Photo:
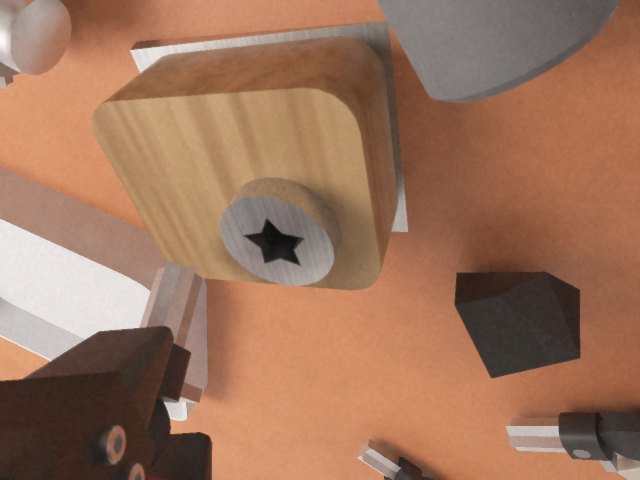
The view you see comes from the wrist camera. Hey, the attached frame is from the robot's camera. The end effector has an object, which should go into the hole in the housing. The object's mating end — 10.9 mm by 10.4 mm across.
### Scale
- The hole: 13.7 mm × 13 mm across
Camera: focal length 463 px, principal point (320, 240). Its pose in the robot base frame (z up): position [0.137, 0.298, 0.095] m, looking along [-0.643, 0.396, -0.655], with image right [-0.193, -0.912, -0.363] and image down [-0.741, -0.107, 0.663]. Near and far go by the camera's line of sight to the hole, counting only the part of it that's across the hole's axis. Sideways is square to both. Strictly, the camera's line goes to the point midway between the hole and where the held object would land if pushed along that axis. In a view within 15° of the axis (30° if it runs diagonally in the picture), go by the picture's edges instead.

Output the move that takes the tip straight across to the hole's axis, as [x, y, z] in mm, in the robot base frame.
[7.8, -26.4, -2.5]
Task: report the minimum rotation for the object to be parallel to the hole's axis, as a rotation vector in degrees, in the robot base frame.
[-4, 19, 2]
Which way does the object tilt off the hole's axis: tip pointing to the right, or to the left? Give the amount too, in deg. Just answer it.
left, 15 deg
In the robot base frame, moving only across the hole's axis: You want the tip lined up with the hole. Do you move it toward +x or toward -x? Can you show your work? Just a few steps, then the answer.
Move to the right ≈ 15.5 mm, along [-0.64, -0.77, -0.07]
Move further from the camera ≈ -22.8 mm, along [-0.77, 0.63, 0.06]
x: 15.5 × -0.64 + -22.8 × -0.77 = 7.6 mm
Final answer: +x
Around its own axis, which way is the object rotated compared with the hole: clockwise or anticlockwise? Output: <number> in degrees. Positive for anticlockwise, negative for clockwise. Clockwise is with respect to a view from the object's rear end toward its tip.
3
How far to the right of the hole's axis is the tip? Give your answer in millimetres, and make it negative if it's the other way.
-15.5
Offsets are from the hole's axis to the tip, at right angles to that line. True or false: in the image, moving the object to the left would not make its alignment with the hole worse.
False
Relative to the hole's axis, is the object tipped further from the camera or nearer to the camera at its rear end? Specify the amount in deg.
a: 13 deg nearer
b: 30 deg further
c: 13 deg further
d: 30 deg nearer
c
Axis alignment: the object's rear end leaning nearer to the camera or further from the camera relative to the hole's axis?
further
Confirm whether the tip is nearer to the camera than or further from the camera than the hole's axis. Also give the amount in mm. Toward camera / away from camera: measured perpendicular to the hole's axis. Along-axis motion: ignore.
further, 22.8 mm
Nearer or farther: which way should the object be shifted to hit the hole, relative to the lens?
Nearer
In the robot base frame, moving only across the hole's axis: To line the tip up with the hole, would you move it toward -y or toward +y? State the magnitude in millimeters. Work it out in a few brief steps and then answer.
Move to the right ≈ 15.5 mm, along [-0.64, -0.77, -0.07]
Move further from the camera ≈ -22.8 mm, along [-0.77, 0.63, 0.06]
y: 15.5 × -0.77 + -22.8 × 0.63 = -26.3 mm
Final answer: -y, 26.3 mm
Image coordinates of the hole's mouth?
(275, 244)
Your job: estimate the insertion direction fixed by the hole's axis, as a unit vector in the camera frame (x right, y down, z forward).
[0.27, -0.67, 0.69]
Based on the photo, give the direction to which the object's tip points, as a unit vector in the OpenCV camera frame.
[0.13, -0.88, 0.46]
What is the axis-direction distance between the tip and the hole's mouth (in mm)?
2.6 mm
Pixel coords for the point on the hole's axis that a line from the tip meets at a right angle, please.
(271, 252)
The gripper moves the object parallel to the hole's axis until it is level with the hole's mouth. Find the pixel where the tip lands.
(186, 262)
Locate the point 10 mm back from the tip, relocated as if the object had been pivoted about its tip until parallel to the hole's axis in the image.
(160, 301)
